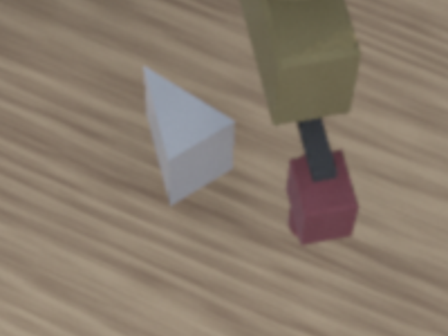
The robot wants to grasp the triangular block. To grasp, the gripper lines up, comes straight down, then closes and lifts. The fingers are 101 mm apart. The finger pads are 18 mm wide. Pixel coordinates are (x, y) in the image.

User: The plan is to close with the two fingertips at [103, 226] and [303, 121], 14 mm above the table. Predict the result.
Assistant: It's held firmly, and lifts cleanly.
